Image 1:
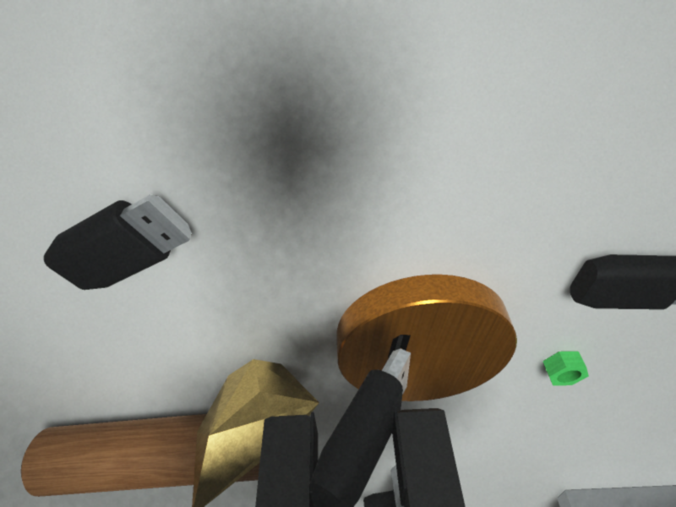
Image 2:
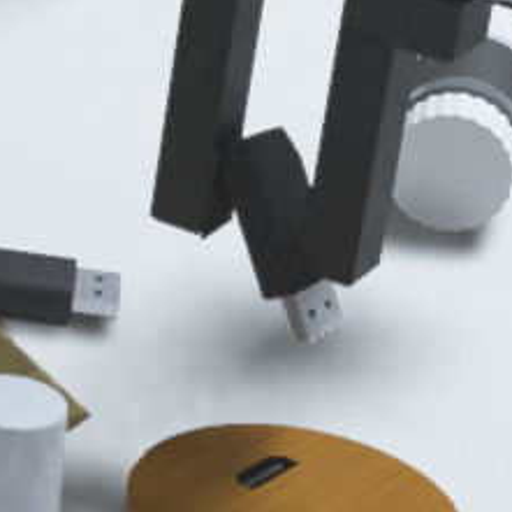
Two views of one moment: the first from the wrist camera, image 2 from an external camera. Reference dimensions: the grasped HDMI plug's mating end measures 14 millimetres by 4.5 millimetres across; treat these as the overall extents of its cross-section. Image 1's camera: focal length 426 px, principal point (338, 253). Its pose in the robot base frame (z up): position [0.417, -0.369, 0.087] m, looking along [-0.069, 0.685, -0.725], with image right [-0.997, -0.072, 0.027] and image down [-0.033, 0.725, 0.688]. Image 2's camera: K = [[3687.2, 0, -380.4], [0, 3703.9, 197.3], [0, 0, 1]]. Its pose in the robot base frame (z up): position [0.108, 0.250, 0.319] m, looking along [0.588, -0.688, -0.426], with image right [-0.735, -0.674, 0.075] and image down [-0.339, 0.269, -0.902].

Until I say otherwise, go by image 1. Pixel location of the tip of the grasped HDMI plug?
(400, 366)
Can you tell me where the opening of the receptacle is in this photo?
(398, 348)
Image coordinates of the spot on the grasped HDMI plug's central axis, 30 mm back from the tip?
(342, 473)
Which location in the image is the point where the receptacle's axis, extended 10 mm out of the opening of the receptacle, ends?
(402, 377)
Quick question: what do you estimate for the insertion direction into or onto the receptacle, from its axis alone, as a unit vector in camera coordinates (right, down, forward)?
[-0.03, -0.69, 0.73]
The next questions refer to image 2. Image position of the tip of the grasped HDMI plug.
(316, 334)
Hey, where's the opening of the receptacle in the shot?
(264, 471)
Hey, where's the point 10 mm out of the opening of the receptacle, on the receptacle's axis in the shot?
(273, 420)
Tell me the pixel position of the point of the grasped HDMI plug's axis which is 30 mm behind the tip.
(264, 172)
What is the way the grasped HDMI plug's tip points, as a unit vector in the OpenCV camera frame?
[0.31, 0.95, 0.05]
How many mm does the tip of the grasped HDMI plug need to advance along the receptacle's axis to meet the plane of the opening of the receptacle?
18.4 mm
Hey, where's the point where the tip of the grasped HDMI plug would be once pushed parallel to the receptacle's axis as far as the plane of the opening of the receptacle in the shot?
(300, 425)
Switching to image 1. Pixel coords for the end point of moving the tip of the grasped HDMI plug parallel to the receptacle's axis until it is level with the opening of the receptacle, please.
(392, 309)
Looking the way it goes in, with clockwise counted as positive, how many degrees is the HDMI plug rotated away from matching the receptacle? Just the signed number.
-7
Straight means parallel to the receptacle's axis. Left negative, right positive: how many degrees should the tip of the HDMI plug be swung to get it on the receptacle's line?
-30°
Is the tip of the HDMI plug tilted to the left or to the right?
The tip is tilted to the right.
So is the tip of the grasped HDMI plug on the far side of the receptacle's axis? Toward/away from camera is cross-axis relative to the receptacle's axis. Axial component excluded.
No
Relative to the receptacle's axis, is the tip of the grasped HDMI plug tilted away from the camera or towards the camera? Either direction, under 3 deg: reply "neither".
Away
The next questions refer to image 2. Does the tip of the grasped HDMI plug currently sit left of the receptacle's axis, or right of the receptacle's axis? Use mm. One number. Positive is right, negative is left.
4.8
